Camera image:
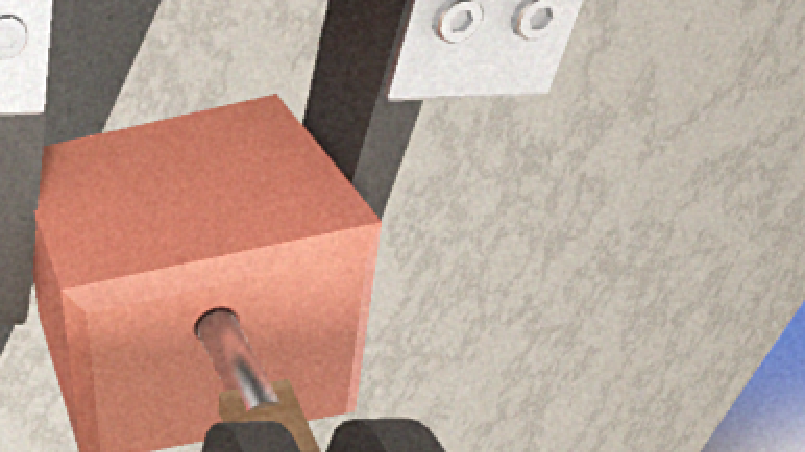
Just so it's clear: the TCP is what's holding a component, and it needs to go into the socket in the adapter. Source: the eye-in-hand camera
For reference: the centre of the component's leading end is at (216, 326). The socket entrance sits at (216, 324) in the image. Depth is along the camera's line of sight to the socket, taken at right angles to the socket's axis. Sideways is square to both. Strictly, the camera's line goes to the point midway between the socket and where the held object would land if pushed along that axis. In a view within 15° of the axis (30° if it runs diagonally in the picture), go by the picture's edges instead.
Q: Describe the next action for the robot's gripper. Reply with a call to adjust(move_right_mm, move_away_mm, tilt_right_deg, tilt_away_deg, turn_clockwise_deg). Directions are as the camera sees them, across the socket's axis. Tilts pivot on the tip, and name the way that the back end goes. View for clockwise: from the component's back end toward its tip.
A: adjust(0.0, 0.0, 0, 0, 0)
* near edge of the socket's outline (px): (209, 311)
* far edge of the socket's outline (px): (222, 338)
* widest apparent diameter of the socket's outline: 43 px
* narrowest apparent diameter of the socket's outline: 30 px
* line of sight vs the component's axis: 43°
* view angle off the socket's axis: 43°

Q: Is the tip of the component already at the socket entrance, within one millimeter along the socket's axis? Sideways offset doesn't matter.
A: yes
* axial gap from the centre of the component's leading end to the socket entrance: 0.2 mm
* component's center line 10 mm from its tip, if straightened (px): (249, 389)
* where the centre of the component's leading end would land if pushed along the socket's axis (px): (216, 325)
